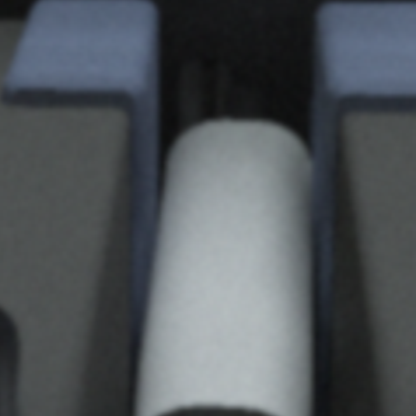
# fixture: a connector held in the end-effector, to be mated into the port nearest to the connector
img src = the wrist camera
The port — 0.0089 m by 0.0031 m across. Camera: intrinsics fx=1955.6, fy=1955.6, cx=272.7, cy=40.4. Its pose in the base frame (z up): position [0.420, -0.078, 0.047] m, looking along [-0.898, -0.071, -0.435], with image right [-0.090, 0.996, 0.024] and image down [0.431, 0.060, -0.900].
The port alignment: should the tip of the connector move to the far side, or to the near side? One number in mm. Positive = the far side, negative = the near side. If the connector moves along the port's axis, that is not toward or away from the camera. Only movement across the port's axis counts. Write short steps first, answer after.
Tip at (243, 142), port at (205, 121)
Gap along the axis ≈ 0.2 mm
Pushed straight in, it lands at (243, 141)
Its miss has a component of 16.0 px to the far side
Scale that way ≈ 14.11 px/mm
Offset = 16.0 / 14.11 = 1.1 mm
=> -1.1
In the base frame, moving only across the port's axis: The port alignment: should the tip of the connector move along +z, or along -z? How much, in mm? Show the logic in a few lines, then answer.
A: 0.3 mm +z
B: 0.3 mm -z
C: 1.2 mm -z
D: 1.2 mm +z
Move right ≈ -2.5 mm, along [-0.07, 1.00, -0.06]
Move to the far side ≈ -1.1 mm, along [0.00, -0.06, -1.00]
z: -2.5 × -0.06 + -1.1 × -1.0 = 1.2 mm
=> D
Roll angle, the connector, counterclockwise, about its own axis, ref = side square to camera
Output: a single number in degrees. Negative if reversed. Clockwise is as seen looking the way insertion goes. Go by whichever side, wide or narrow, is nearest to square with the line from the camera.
3
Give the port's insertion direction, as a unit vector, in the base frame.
[-1.00, -0.07, 0.00]
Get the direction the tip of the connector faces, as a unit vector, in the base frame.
[-1.00, -0.07, 0.00]
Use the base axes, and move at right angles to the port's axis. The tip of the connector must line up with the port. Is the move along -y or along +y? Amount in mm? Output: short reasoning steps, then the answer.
Move right ≈ -2.5 mm, along [-0.07, 1.00, -0.06]
Move to the far side ≈ -1.1 mm, along [0.00, -0.06, -1.00]
y: -2.5 × 1.0 + -1.1 × -0.06 = -2.4 mm
=> 2.4 mm -y
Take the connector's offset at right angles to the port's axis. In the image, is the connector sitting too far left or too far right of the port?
Right
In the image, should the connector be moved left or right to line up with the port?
Left
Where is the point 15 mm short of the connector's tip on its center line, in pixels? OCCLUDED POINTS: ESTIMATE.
(234, 271)
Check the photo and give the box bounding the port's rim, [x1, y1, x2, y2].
[180, 58, 231, 183]
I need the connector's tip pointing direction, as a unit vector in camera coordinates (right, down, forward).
[0.02, -0.43, 0.90]
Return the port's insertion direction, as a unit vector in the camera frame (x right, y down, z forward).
[0.02, -0.43, 0.90]
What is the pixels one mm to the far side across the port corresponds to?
14.2
